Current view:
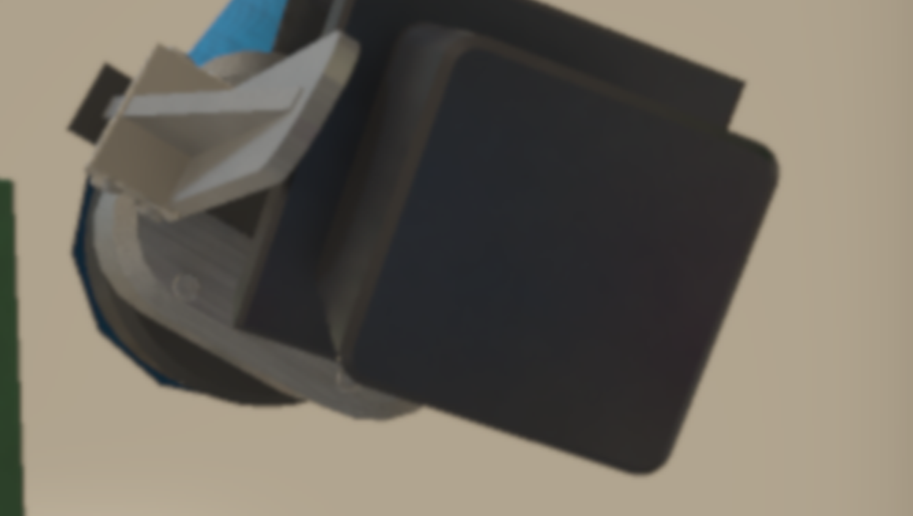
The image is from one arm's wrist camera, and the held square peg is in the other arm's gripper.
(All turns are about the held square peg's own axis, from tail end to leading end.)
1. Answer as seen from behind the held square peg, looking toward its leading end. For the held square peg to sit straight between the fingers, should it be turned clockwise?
No
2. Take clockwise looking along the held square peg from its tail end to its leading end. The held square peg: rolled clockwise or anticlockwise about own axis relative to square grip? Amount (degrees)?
Clockwise, 12°
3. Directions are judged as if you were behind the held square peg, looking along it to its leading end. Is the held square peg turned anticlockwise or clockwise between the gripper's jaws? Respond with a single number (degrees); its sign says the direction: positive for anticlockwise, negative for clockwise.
-12
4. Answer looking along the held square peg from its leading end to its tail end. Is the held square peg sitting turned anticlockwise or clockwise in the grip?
Anticlockwise
